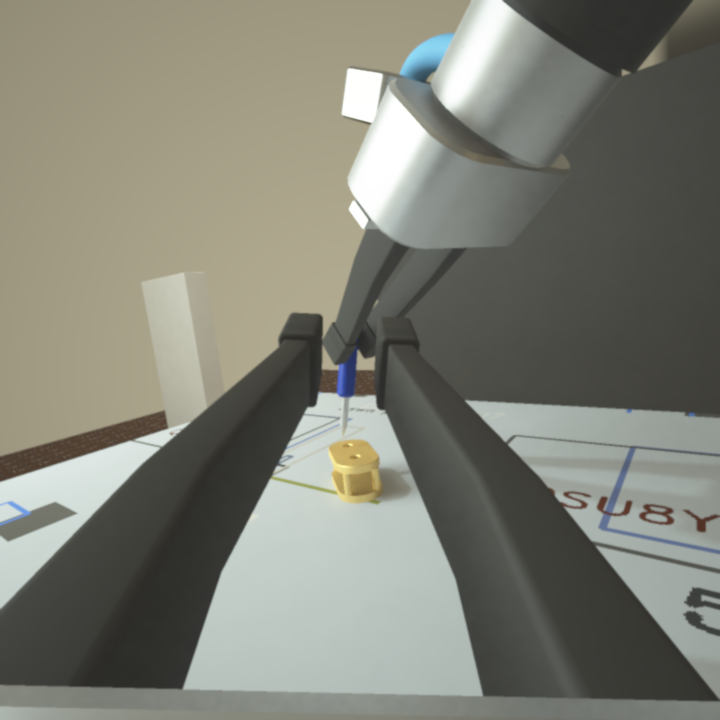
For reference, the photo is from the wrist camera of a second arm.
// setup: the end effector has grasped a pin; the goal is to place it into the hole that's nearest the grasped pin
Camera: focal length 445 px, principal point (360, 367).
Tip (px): (342, 436)
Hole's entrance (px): (347, 445)
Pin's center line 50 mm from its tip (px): (347, 367)
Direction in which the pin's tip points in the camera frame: [-0.07, 1.00, 0.01]
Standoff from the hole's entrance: 8.0 mm
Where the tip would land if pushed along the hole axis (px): (344, 446)
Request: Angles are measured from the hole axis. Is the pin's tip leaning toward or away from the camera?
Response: It's leaning toward the camera.
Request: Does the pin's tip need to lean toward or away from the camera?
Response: It needs to lean away from the camera.
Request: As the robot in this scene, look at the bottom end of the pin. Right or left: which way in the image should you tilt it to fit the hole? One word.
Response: right
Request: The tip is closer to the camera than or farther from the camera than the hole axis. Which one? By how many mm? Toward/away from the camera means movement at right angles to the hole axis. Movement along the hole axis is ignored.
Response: Hard to tell from this view: probably between 8.0 mm closer and 2.0 mm farther. I'd look again from closer, or from another side.
